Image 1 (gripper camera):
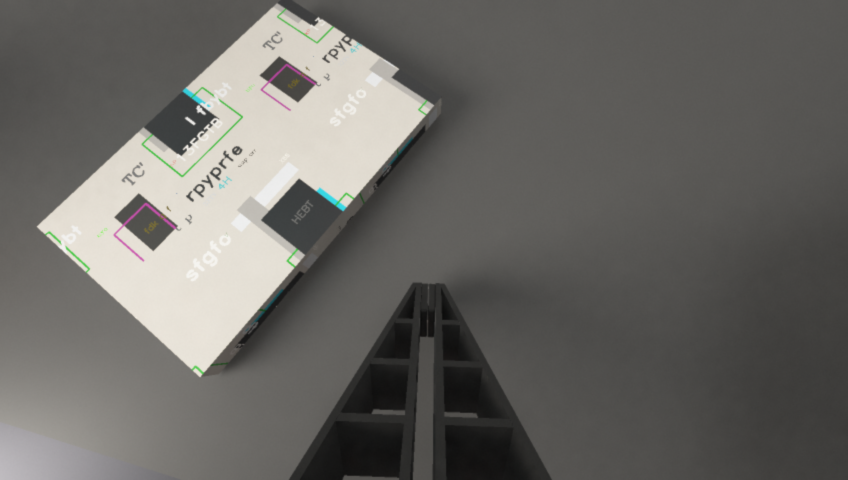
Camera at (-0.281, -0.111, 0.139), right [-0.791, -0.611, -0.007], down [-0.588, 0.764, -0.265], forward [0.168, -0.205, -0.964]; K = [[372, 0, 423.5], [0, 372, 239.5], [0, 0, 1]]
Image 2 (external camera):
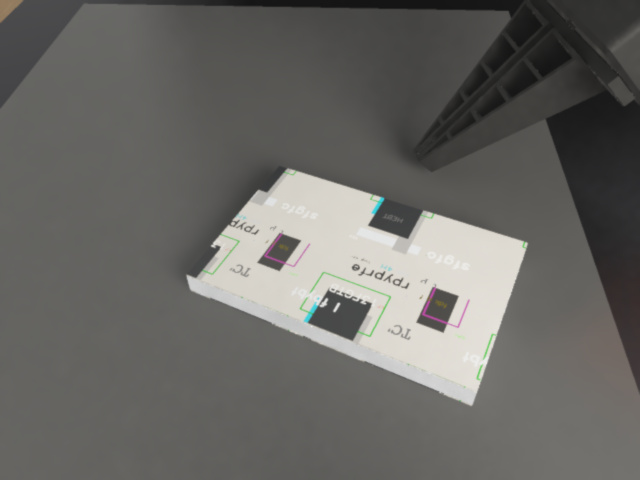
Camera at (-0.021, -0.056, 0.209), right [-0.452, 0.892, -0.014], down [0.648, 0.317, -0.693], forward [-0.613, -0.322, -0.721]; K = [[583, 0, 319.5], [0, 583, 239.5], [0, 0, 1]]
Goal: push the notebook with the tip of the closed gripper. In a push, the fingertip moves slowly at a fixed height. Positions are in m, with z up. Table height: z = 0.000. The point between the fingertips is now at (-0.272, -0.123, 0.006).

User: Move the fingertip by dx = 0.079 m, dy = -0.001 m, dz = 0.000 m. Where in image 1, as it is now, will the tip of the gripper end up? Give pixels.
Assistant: (270, 170)

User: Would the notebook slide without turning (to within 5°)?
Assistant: Yes
